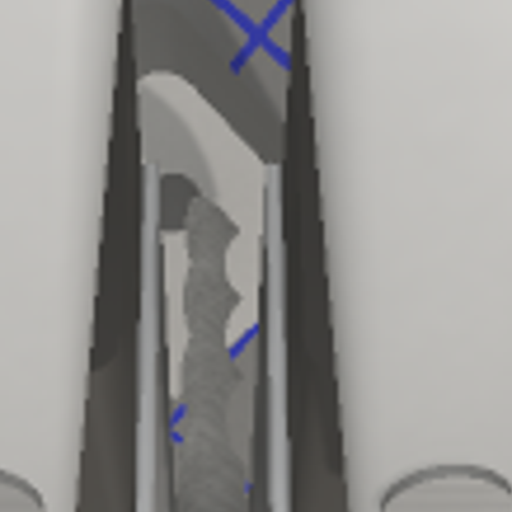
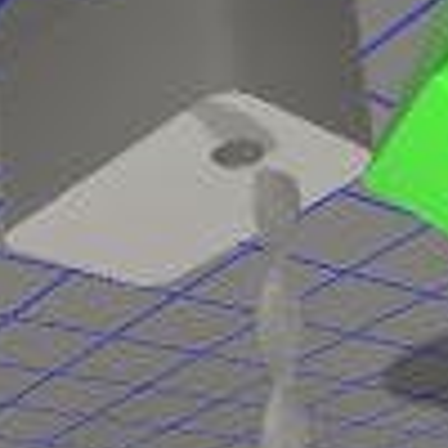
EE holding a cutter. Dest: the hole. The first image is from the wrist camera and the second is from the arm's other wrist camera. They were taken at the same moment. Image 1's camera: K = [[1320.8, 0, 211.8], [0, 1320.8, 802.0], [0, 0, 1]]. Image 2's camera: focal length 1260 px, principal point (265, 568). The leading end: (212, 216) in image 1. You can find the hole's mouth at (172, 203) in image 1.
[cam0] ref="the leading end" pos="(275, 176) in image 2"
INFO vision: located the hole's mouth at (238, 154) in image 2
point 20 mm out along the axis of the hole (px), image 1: (182, 310)
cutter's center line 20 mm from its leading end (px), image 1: (212, 333)
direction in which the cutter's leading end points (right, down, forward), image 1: [0.00, -0.75, 0.67]
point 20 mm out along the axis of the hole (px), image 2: (257, 349)
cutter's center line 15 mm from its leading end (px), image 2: (281, 325)
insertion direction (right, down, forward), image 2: [-0.10, -0.98, 0.19]
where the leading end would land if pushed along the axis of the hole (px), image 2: (273, 151)
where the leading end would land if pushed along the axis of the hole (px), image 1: (210, 204)
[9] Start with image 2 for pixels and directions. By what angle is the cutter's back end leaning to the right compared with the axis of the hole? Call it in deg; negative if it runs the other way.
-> -4
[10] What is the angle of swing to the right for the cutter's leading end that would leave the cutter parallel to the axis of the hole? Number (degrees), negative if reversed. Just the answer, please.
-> -4
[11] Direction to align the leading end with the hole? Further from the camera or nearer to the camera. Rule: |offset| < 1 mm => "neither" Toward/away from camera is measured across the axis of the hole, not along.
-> neither
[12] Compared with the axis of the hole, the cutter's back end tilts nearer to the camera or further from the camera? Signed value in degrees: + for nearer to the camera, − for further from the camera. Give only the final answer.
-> -1
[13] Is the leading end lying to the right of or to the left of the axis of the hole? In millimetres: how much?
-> right, 3.4 mm
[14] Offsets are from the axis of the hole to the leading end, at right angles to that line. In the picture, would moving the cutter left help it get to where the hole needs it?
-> Yes
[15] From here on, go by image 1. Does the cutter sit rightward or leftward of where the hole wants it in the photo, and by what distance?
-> Rightward, 3.3 mm
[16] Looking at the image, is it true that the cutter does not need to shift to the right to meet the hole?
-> Yes
